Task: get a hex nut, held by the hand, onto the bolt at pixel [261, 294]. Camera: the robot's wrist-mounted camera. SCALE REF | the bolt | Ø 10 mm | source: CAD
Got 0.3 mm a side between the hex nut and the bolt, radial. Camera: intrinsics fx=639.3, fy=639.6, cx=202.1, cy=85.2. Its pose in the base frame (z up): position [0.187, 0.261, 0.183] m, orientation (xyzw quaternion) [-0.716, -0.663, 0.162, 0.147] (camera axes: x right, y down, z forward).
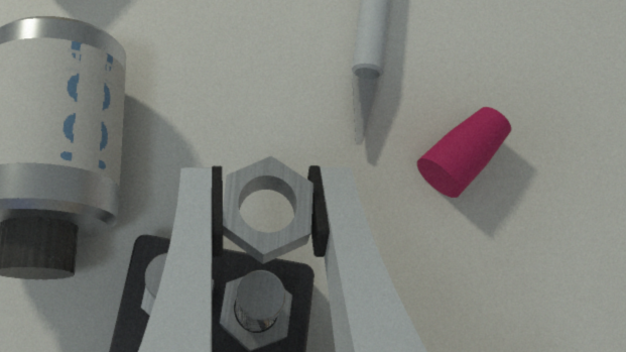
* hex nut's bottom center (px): (266, 216)
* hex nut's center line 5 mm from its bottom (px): (267, 208)
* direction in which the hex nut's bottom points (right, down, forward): [0.07, 0.45, 0.89]
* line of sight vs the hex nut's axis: 15.6°

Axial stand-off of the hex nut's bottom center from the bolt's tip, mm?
Unclear when looking along the axis: about 4 to 18 mm. A look from the side would help.
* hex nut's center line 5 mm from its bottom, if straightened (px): (267, 209)
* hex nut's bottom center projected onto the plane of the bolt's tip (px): (263, 228)

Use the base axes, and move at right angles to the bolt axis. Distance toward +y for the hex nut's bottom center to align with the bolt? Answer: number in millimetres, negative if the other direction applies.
-1.9

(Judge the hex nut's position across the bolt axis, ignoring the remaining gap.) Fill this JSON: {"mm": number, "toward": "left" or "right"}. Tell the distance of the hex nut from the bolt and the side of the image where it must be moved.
{"mm": 1.0, "toward": "left"}

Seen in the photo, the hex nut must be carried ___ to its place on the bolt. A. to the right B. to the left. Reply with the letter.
B

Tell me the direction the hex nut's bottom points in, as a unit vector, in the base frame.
[0.03, 0.03, -1.00]

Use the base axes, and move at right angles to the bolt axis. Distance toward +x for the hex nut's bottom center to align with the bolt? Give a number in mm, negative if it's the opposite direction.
+13.1

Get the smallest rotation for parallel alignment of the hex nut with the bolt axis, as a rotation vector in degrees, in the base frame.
[-2, 2, 0]

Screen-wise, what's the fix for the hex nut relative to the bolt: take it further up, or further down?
Take it further down on the screen.

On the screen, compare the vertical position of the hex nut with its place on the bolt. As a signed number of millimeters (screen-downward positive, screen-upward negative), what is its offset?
-13.2 mm

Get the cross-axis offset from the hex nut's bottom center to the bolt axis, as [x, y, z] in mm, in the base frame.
[13.1, -1.9, 0.0]
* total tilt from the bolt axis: 2.5°
